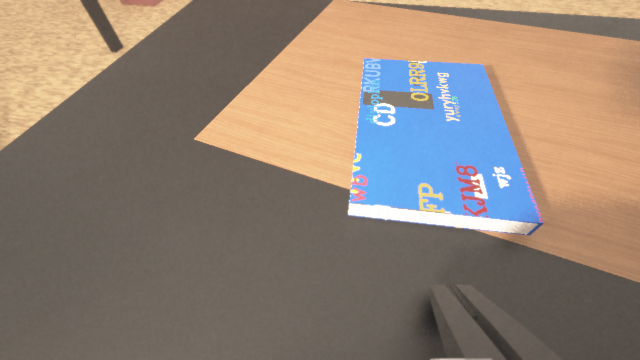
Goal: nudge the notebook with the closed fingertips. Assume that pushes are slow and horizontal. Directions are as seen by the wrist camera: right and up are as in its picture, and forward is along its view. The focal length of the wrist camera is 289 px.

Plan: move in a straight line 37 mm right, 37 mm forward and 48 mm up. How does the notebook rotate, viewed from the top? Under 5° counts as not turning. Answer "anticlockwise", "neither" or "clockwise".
anticlockwise
